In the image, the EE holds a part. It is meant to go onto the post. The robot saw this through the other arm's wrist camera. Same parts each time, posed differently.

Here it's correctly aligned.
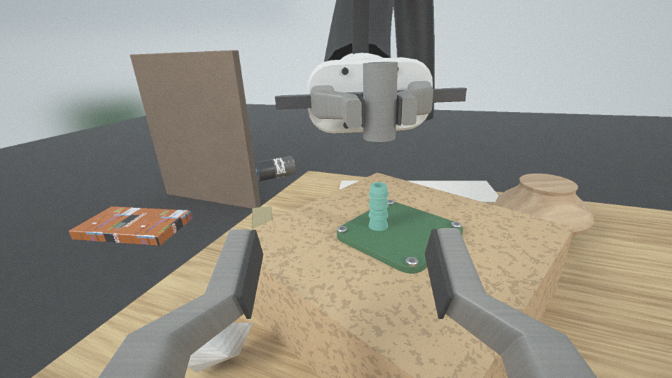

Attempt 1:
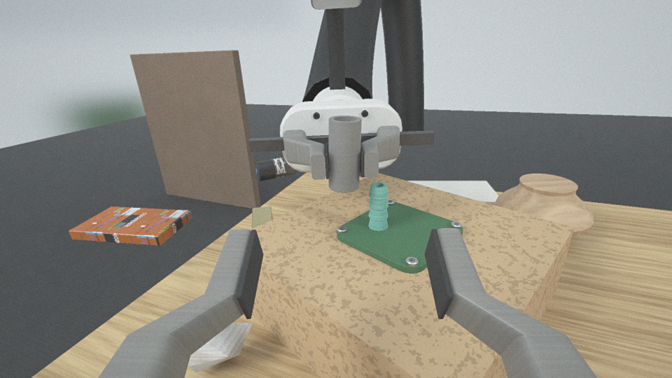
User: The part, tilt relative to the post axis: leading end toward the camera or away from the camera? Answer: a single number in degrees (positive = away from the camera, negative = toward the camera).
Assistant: 1
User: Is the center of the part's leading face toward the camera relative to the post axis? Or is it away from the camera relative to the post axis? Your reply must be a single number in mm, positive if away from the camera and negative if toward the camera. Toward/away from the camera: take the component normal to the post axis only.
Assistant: -5.3
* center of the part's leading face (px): (343, 186)
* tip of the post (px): (378, 185)
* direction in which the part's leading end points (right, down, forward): [-0.01, 0.91, 0.41]

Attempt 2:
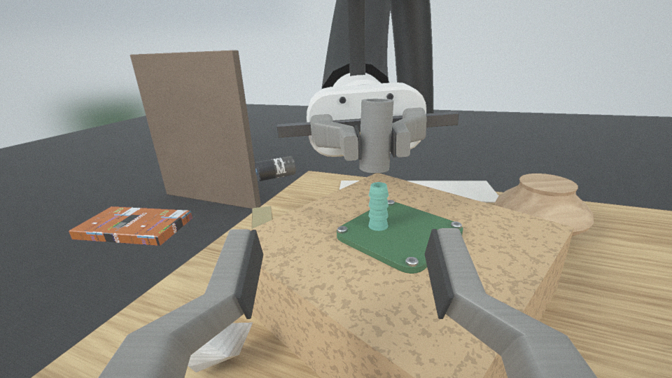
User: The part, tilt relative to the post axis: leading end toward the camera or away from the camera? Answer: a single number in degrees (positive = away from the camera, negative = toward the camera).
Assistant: -2
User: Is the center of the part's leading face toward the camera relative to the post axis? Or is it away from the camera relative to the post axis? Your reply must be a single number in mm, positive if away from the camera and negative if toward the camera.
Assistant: 4.3
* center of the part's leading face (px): (374, 168)
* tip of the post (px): (378, 185)
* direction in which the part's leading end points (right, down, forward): [0.00, 0.93, 0.37]

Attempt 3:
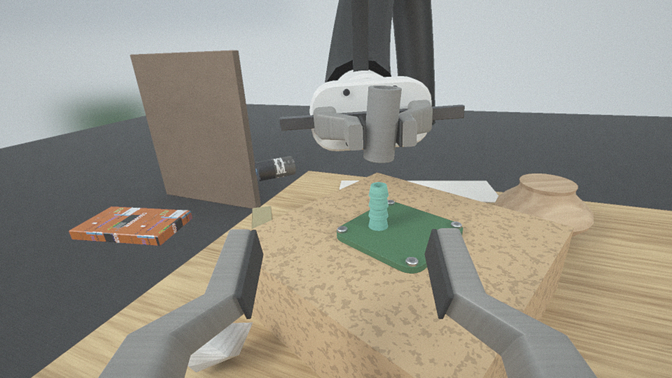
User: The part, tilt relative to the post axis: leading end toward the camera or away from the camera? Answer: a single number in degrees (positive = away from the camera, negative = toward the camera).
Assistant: 1
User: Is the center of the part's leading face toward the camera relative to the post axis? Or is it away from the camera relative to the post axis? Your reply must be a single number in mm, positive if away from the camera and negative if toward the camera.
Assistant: 3.1
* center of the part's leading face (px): (378, 157)
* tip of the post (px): (378, 185)
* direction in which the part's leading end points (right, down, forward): [-0.03, 0.91, 0.42]
